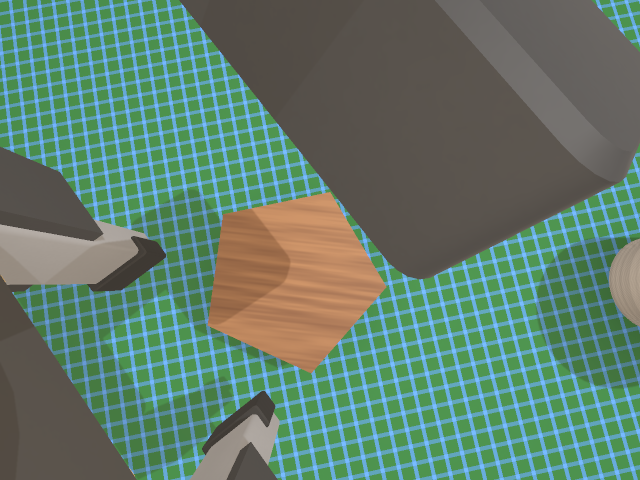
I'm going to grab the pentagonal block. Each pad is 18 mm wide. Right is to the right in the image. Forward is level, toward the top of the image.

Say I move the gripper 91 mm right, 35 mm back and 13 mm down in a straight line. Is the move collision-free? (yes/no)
yes
